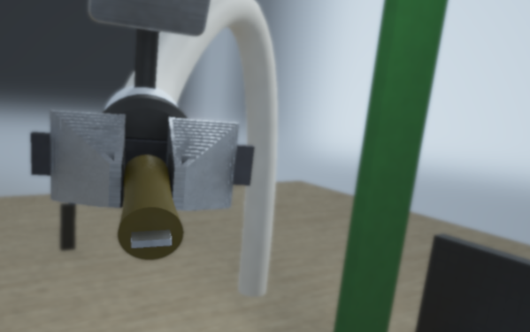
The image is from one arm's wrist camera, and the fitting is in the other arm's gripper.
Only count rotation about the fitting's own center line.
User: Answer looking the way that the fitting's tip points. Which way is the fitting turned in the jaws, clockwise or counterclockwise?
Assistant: clockwise
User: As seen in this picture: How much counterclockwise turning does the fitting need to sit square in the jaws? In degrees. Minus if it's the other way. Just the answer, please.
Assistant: -6
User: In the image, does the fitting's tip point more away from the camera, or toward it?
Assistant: toward
